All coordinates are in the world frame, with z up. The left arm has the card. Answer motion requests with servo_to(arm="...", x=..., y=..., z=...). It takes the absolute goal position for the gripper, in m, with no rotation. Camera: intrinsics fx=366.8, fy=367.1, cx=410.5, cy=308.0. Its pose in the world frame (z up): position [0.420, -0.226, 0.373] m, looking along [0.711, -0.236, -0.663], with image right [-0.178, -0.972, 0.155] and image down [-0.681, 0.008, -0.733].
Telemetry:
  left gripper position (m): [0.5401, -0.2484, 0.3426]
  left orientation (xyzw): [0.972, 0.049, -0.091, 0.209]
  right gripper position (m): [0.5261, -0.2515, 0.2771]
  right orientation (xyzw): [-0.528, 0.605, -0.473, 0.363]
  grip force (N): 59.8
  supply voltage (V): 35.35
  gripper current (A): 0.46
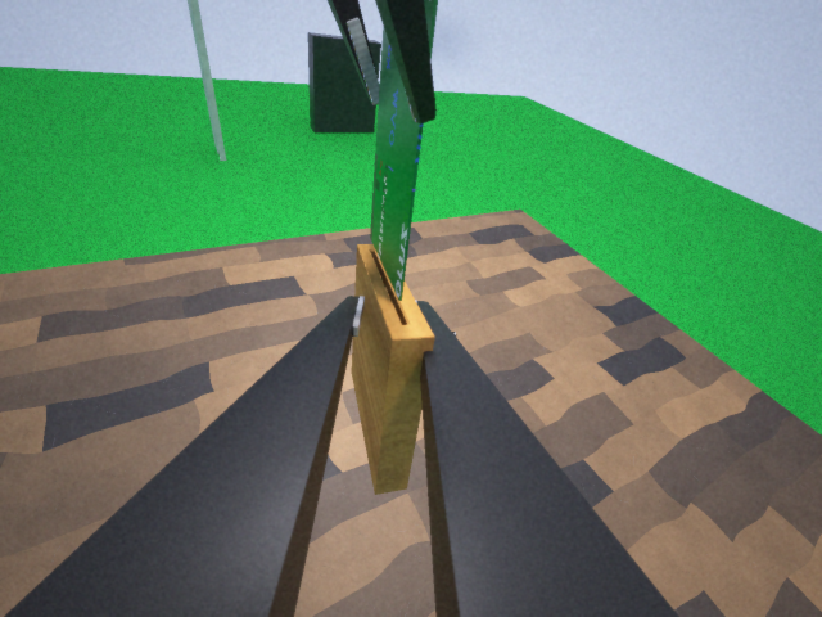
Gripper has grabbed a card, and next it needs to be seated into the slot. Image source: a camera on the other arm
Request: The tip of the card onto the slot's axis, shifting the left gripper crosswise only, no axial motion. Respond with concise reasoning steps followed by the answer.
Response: Now at [0.5401, -0.2484, 0.3426]
Move by [-0.0096, 0.0003, 0.0019]
x: 0.5401 - 0.0096 = 0.5305
y: -0.2484 + 0.0003 = -0.2481
z: 0.3426 + 0.0019 = 0.3445
Final answer: servo_to(arm="left", x=0.5305, y=-0.2481, z=0.3445)
